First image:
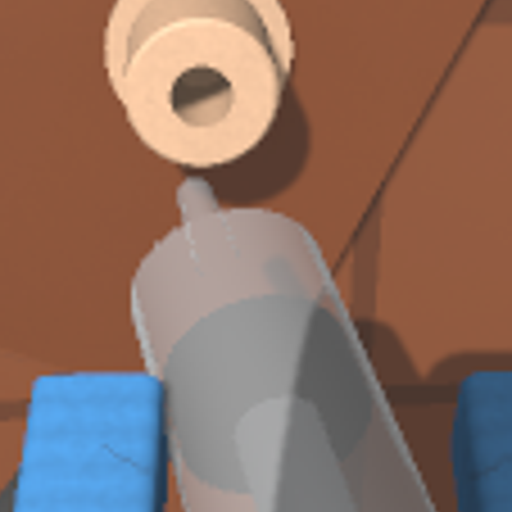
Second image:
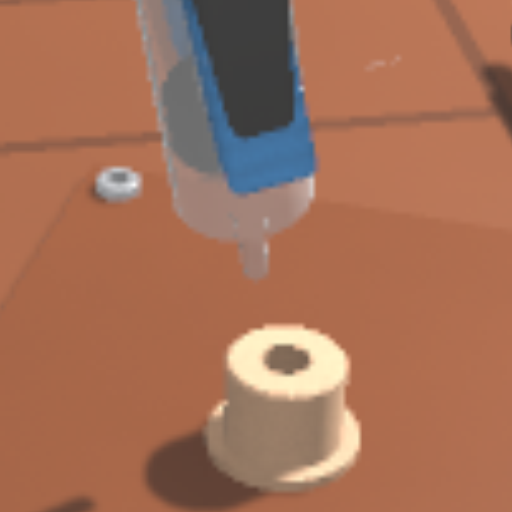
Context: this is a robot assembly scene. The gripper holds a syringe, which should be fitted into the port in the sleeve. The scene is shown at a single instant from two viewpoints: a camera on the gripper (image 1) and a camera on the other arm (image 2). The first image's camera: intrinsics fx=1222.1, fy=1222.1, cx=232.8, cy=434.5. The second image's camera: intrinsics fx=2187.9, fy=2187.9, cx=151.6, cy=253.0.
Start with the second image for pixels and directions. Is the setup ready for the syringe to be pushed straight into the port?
No. Swing the syringe's tail end 8° right and 12° farther from the camera, pivoting on its leading end. Move the syringe 4 mm right. Then guide it straight in.
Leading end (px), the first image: [194, 192]
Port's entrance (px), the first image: [201, 97]
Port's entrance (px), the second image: [286, 359]
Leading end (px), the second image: [257, 271]
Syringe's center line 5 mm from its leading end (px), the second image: [252, 239]
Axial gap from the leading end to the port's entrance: 12 mm
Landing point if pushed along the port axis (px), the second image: [254, 356]
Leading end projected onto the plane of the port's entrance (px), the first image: [191, 134]
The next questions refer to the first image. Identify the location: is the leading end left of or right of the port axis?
Left
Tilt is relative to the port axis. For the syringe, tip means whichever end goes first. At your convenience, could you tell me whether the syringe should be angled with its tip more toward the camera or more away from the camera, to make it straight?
Away
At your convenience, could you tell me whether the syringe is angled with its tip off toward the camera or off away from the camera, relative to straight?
Toward
